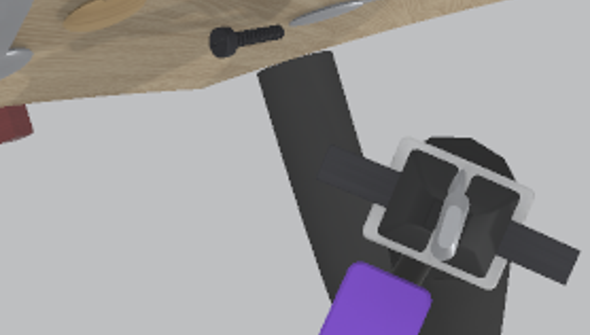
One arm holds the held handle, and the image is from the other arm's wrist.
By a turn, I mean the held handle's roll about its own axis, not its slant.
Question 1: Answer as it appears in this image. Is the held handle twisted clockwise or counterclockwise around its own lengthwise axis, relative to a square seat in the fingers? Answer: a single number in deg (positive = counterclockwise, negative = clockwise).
6
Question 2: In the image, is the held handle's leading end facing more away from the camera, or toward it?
Toward
